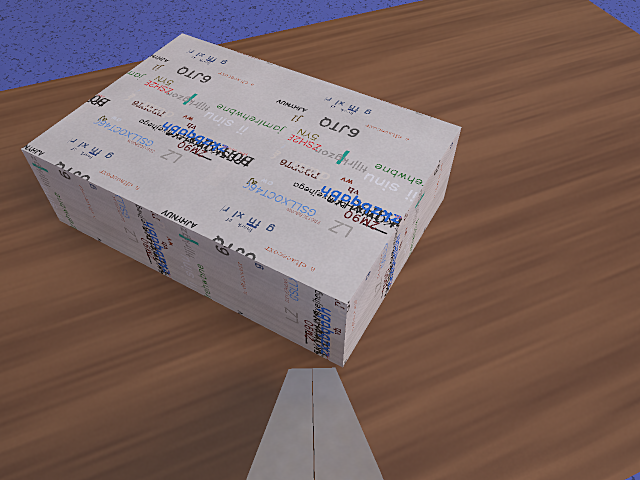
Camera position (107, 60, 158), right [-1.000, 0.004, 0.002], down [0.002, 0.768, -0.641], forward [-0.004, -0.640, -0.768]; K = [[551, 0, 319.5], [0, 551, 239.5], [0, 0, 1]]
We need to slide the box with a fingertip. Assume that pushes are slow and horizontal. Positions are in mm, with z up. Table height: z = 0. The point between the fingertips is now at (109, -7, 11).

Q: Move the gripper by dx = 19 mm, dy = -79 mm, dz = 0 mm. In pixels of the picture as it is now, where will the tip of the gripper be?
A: (262, 194)

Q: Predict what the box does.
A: It slides, and turns counterclockwise by about 25° (seen from above).

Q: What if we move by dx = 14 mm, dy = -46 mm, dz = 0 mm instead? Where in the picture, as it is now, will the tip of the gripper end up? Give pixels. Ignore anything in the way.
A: (270, 264)

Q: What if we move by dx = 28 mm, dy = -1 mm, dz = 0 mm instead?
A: (212, 390)
